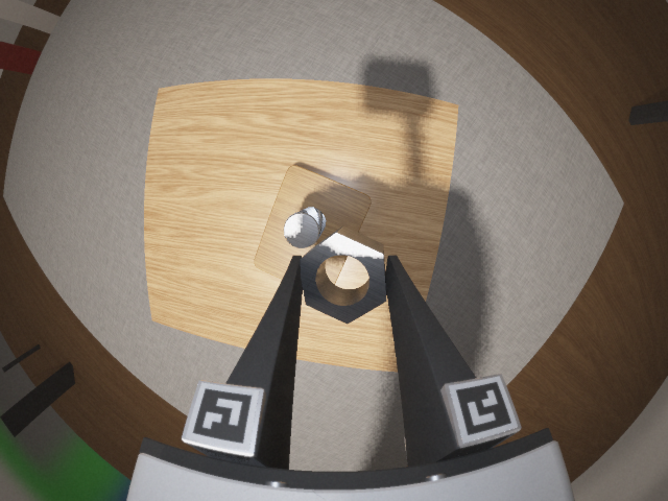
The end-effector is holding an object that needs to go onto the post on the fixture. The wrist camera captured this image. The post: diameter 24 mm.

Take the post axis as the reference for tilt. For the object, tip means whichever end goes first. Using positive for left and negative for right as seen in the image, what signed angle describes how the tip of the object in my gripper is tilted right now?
-7°
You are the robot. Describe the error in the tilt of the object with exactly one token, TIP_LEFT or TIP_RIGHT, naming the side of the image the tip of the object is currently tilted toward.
TIP_RIGHT
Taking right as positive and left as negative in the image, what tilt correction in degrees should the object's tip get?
-7°
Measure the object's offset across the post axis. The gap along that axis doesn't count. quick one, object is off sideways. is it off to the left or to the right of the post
to the right
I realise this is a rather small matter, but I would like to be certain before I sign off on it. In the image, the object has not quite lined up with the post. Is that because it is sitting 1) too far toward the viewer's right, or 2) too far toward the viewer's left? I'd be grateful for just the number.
1
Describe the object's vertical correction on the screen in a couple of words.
Move it up
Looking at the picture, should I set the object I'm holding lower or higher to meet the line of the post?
higher
